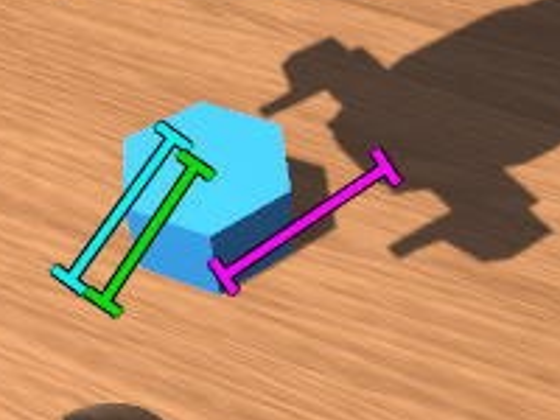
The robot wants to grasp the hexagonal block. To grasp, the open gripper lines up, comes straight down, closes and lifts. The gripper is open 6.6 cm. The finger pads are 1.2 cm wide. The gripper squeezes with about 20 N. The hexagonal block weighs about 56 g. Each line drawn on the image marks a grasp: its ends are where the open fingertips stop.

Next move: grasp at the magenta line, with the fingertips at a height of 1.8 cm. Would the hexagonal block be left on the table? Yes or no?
Yes
